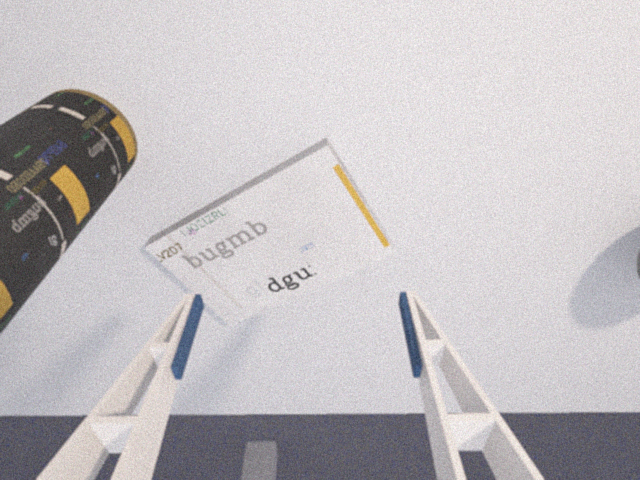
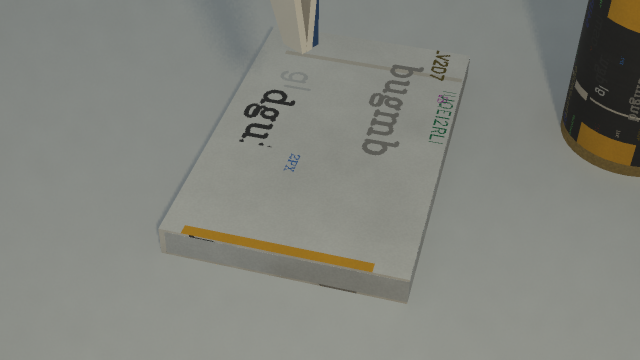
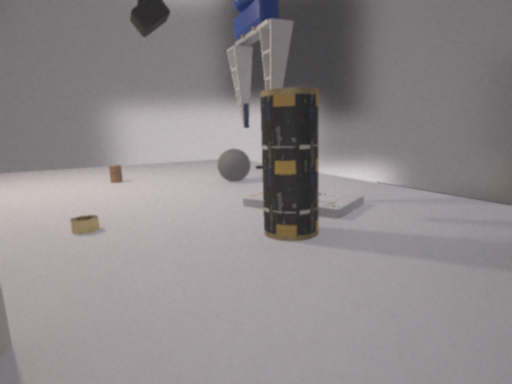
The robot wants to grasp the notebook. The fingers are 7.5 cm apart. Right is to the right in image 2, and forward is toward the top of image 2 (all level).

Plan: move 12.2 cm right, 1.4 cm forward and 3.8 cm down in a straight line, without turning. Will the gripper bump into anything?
Yes.
